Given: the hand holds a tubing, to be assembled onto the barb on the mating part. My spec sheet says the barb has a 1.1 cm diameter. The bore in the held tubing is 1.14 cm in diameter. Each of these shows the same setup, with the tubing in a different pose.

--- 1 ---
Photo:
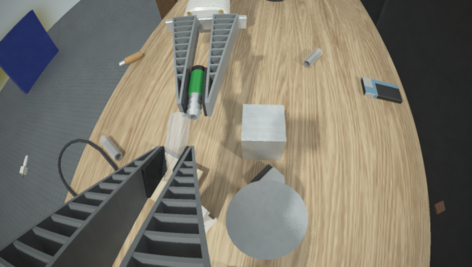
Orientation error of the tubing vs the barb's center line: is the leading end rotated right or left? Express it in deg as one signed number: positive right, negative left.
0.0
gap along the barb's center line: 0 mm

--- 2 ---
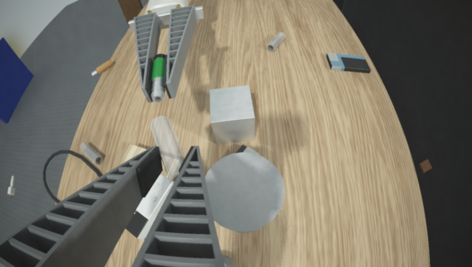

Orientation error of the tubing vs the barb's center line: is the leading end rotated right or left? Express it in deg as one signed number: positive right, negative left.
-15.9
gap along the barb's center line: 17 mm

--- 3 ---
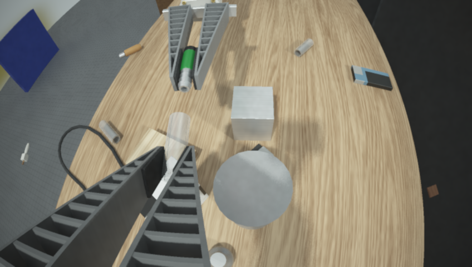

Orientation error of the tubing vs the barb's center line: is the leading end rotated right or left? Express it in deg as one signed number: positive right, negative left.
0.0
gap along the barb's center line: 27 mm

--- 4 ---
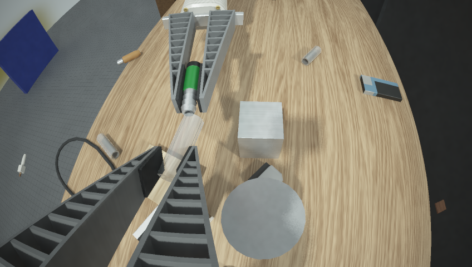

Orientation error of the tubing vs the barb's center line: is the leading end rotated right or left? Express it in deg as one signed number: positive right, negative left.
16.8
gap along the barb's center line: 2 mm

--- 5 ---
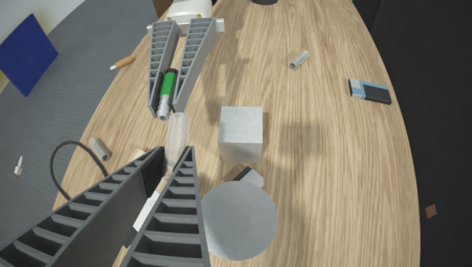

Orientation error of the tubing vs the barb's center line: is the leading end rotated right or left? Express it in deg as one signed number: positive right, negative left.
0.0
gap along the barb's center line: 1 mm

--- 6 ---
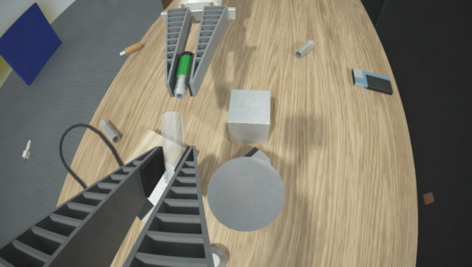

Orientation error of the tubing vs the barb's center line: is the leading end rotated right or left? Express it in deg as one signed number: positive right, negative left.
-10.9
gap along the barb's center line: 24 mm

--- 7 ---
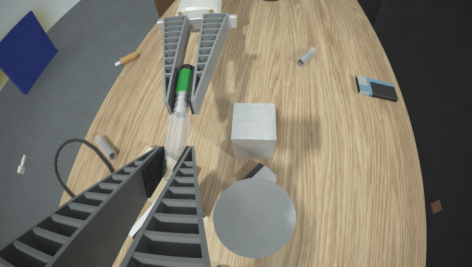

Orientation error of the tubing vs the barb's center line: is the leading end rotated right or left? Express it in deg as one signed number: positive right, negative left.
0.1
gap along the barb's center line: 2 mm

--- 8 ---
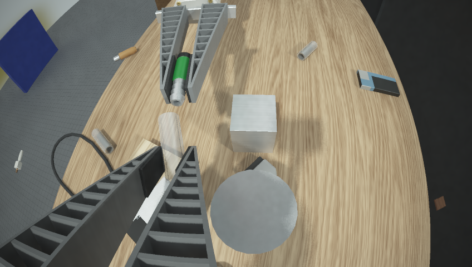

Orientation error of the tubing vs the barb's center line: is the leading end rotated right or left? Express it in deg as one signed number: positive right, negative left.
-13.9
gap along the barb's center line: 7 mm
